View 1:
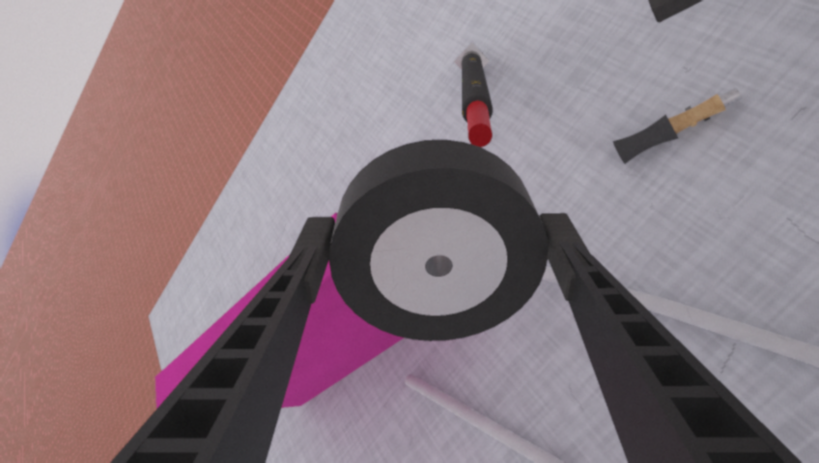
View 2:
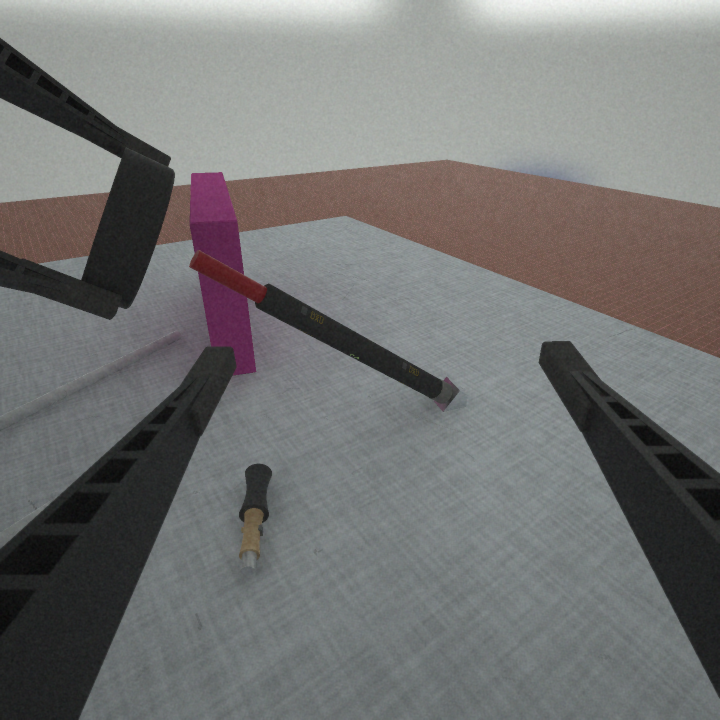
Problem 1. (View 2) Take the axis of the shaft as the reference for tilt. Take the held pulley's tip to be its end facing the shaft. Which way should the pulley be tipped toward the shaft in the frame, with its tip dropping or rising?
dropping

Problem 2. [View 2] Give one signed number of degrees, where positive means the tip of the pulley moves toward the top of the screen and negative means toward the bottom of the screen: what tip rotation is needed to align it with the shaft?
-8.2

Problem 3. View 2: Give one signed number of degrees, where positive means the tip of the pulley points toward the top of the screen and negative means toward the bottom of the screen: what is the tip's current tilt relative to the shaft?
8.2

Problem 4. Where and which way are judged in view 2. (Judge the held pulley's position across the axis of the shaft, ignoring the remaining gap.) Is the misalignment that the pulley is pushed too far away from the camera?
Yes

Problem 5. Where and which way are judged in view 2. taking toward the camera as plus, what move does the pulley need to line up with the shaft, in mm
+27.1 mm

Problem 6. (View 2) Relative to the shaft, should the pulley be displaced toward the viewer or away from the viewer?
Toward the viewer
